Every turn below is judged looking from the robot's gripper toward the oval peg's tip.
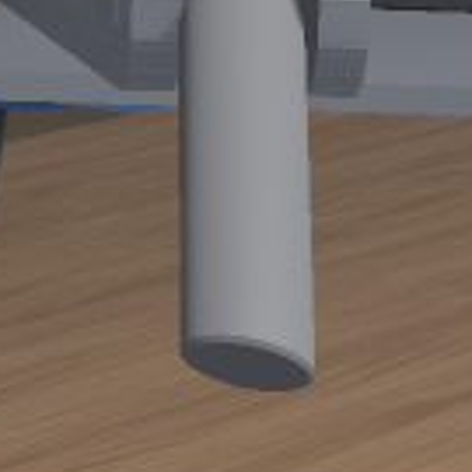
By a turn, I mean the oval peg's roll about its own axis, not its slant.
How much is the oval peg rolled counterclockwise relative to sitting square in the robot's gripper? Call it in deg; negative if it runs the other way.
12.1
